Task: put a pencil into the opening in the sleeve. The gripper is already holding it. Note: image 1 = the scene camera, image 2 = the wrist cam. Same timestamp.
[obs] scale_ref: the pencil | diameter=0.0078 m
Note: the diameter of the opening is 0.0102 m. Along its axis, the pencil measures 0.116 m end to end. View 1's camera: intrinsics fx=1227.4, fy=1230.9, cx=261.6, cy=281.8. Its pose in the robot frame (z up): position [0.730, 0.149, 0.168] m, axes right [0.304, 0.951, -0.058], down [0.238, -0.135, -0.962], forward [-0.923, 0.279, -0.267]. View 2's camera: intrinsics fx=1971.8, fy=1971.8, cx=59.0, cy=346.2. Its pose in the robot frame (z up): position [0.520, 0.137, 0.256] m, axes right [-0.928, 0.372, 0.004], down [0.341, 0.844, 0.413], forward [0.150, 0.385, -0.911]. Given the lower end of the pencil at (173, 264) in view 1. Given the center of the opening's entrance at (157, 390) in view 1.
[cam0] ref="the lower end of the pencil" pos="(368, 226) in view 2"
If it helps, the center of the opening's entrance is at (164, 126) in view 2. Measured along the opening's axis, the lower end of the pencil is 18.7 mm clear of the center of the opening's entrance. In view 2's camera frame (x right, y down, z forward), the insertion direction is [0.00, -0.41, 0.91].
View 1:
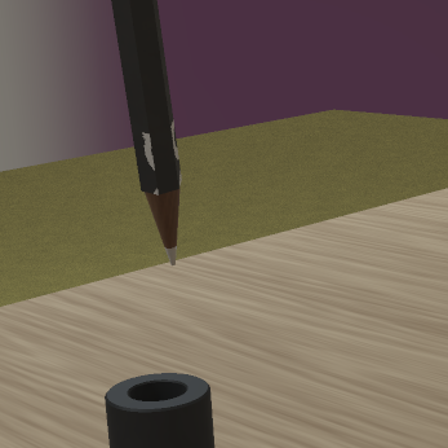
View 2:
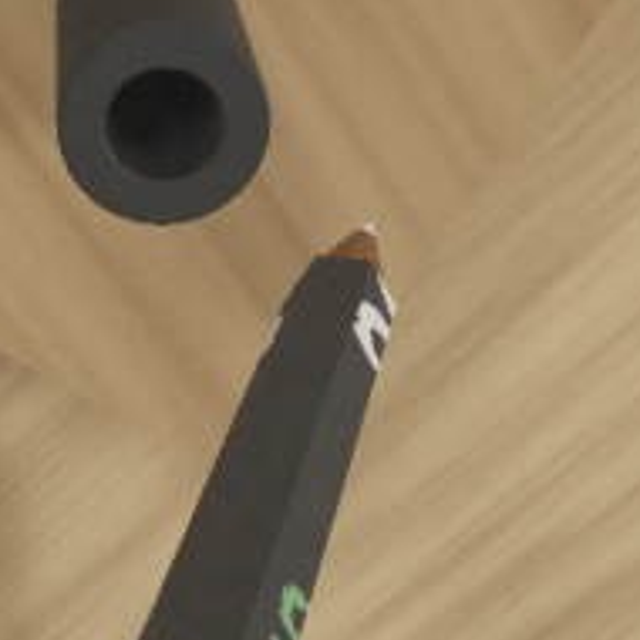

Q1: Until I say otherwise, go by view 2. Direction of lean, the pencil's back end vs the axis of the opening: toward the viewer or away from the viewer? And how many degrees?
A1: Toward, 6°
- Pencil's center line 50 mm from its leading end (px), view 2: (260, 523)
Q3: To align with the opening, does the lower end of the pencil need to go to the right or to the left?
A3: Left
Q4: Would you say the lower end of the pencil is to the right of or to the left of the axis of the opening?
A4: Right
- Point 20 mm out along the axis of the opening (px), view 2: (177, 207)
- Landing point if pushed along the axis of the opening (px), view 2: (336, 149)
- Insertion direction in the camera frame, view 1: [0.06, 0.96, 0.27]
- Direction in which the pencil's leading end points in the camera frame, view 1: [0.09, 0.86, 0.51]
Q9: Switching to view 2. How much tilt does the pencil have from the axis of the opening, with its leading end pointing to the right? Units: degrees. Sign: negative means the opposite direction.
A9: +14
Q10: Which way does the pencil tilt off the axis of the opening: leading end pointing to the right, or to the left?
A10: Right
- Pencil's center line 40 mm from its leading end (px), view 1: (142, 56)
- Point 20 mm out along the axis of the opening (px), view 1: (148, 280)
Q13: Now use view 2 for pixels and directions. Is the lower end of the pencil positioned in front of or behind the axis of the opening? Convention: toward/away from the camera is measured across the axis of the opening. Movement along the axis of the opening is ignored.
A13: Behind
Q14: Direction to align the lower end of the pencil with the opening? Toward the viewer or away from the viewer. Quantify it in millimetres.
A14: Toward, 6.6 mm
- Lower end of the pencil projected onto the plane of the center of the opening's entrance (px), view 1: (181, 361)
